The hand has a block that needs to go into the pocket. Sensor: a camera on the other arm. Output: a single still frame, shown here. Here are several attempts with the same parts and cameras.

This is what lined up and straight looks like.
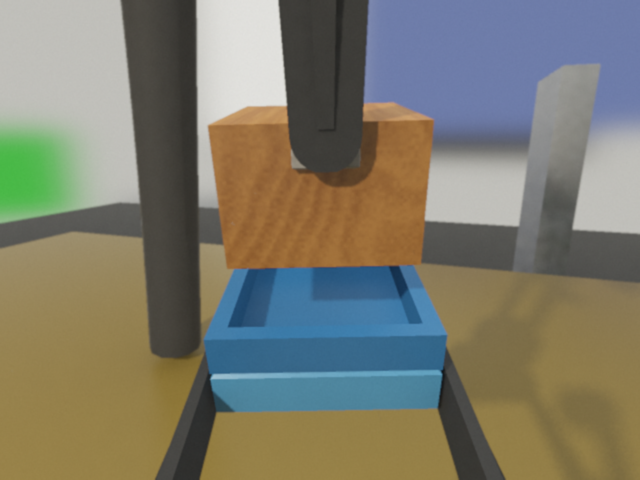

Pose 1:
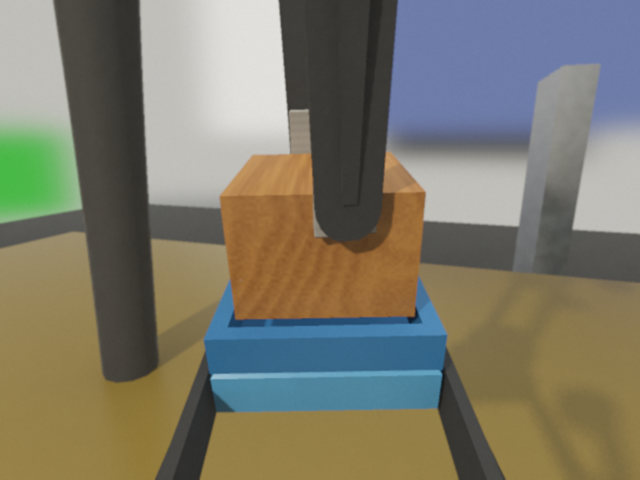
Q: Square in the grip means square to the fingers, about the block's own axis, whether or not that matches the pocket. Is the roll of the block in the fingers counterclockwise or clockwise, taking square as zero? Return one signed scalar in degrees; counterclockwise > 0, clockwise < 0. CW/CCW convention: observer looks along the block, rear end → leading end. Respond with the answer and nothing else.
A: -9.3
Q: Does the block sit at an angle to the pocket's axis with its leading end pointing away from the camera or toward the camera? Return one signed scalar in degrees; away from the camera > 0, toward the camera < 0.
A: 0.0
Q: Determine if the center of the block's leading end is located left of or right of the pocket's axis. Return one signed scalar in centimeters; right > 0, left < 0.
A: 0.0
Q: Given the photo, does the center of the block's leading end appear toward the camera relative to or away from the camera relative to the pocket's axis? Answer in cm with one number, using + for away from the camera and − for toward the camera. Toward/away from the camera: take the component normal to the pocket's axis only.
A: 0.1

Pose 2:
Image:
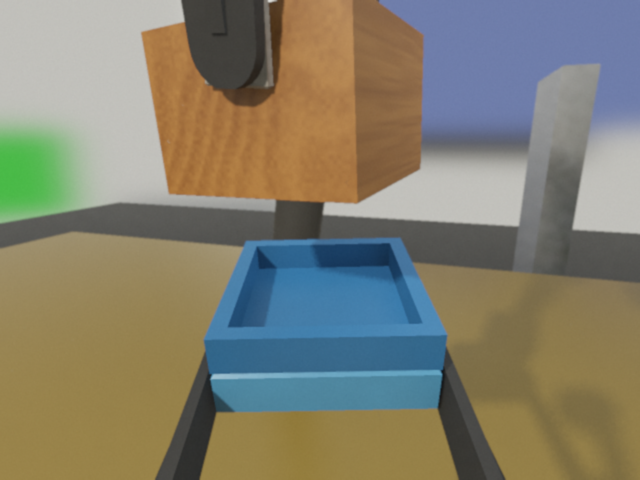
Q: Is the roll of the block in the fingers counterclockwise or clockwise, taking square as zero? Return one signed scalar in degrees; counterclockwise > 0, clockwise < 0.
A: 0.5
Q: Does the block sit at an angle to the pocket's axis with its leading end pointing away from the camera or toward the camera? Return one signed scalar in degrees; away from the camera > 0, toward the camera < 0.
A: -6.7
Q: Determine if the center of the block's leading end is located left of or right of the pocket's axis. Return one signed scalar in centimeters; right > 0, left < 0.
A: -0.4
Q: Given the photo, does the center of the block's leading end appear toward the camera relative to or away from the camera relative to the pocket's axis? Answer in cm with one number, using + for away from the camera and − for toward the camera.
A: -0.9

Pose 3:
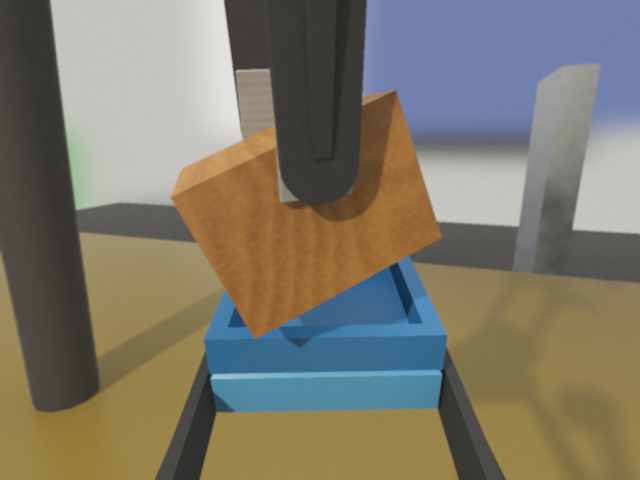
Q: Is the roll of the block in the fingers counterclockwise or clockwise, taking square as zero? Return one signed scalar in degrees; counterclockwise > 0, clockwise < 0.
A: 1.2
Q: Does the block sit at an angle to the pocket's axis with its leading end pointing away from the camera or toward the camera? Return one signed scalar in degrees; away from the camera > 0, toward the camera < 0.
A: 0.1
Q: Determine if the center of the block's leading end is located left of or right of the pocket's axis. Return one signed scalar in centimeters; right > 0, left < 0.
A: -0.1
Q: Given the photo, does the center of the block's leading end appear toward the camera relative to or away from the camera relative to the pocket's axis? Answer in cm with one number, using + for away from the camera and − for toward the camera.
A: -1.0

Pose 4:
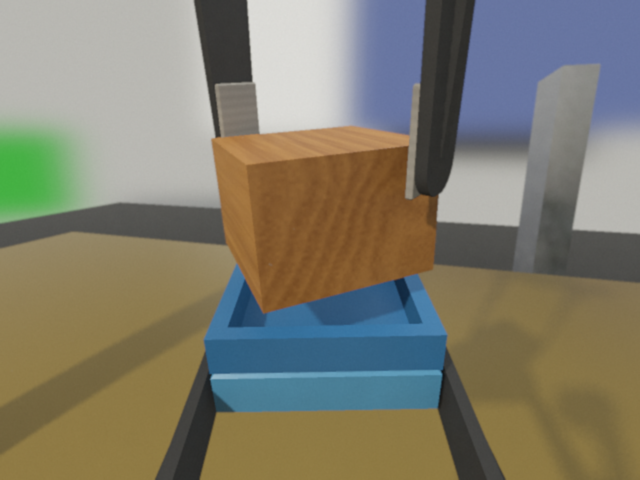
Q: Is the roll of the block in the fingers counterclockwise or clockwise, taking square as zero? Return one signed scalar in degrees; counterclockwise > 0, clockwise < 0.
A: -28.3
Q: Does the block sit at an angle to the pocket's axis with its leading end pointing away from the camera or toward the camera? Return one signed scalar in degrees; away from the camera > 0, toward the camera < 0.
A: -1.4
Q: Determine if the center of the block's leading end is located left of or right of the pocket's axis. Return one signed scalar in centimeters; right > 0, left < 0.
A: -0.1
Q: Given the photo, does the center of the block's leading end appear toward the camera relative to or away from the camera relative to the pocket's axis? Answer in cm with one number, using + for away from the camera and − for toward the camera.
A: -0.2

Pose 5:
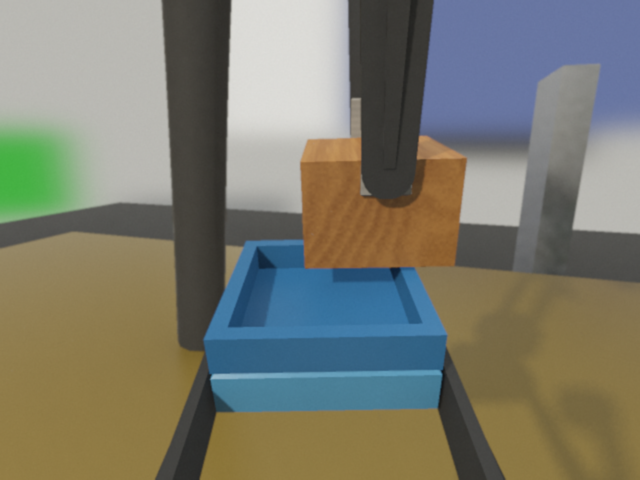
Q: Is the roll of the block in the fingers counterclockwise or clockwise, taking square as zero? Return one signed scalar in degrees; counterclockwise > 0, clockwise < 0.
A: 0.1
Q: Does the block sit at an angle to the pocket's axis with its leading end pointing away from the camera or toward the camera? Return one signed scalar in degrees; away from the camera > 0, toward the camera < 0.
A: -1.3
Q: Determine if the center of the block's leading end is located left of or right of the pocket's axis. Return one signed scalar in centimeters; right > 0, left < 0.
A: 1.5
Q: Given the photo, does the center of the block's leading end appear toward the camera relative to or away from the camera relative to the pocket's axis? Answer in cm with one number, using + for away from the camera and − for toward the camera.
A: 2.4
